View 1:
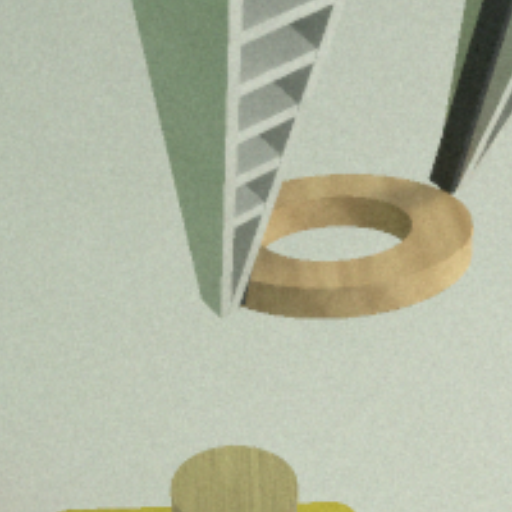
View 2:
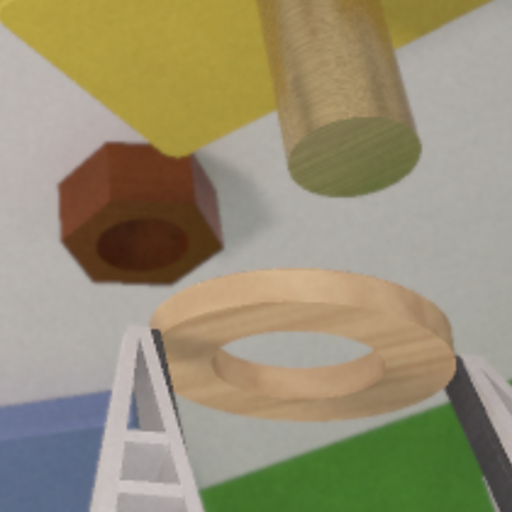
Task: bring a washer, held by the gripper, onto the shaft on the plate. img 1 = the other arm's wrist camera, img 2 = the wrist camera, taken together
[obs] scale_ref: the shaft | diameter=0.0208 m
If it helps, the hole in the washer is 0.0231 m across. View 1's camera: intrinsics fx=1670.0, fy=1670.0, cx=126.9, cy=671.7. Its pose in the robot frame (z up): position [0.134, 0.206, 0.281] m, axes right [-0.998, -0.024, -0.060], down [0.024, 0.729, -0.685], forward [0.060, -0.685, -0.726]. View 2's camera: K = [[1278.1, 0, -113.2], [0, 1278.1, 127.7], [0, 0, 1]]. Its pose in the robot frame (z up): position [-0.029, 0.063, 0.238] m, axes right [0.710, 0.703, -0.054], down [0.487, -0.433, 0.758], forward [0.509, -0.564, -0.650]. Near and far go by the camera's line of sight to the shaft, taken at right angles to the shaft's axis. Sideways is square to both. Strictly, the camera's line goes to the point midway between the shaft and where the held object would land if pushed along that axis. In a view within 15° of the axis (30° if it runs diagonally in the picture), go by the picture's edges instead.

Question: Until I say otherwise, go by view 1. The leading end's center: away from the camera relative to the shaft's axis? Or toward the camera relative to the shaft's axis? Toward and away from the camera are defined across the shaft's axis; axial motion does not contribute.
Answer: away

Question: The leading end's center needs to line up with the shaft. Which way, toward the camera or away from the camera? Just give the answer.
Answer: toward

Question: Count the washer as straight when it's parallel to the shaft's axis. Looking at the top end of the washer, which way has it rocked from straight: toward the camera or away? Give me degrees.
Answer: Away from the camera, 9°

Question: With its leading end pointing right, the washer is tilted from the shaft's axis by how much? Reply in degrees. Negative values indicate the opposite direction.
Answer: 2

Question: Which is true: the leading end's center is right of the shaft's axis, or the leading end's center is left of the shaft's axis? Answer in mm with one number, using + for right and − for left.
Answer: 15.2
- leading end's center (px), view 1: [333, 258]
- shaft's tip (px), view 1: [234, 485]
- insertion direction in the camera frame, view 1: [0.06, 0.68, 0.73]
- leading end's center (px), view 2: [295, 334]
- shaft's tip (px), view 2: [353, 158]
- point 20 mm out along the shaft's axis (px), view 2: [377, 260]
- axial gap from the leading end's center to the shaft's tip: 37.4 mm
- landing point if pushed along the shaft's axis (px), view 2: [259, 132]
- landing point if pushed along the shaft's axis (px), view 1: [327, 453]
